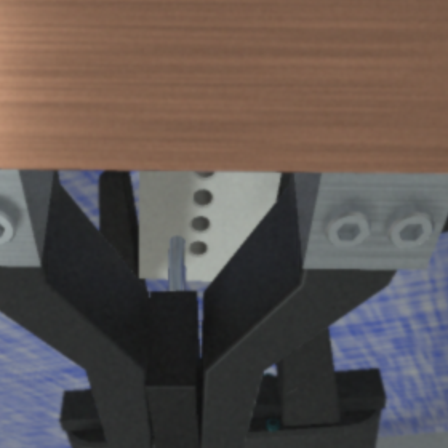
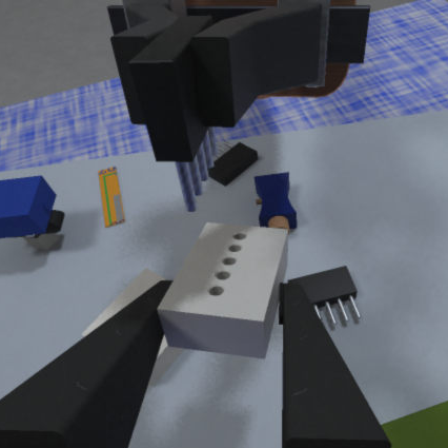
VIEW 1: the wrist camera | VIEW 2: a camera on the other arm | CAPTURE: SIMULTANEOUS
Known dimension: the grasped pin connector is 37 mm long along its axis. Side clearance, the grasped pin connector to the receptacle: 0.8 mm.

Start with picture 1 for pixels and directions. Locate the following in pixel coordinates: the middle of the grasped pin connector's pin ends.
(181, 292)
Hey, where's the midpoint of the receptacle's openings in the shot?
(203, 198)
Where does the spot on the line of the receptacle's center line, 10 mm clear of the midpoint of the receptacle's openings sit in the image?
(203, 227)
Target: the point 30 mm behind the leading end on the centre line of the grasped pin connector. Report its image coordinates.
(177, 409)
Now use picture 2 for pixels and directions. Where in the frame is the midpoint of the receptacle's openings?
(229, 260)
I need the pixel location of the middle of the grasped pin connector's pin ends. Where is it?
(203, 178)
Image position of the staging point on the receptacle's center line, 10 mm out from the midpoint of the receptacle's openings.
(226, 236)
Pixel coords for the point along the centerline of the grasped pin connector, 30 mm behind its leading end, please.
(183, 69)
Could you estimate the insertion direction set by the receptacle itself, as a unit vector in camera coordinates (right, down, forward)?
[0.01, 0.76, 0.65]
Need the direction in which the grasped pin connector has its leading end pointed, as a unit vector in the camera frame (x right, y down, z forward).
[0.04, 0.70, 0.71]
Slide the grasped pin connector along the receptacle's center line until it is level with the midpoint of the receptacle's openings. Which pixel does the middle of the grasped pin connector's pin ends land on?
(215, 259)
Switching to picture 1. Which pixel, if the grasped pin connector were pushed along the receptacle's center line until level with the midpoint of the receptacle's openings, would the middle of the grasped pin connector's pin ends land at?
(182, 198)
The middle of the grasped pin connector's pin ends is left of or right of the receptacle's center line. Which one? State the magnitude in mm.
left, 5.1 mm
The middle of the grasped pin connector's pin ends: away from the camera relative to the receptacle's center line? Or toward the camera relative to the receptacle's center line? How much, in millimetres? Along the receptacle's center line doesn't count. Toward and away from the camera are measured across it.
toward, 0.1 mm
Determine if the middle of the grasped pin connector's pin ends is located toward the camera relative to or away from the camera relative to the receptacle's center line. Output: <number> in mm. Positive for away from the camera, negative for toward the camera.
-0.1
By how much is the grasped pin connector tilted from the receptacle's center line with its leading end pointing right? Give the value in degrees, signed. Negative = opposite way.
1
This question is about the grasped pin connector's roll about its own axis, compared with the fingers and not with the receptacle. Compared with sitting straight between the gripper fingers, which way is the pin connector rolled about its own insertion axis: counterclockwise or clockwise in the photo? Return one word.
counterclockwise
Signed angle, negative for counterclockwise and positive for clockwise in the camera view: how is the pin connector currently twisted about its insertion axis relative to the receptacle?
-5°
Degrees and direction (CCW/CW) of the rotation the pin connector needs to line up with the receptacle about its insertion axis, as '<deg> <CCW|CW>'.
5 CW
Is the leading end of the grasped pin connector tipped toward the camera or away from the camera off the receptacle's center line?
toward
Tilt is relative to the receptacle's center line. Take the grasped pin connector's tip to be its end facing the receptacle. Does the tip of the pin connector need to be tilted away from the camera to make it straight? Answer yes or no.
yes
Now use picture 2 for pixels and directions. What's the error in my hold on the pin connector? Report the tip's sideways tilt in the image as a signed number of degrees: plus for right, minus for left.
2°
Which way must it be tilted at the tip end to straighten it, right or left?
left
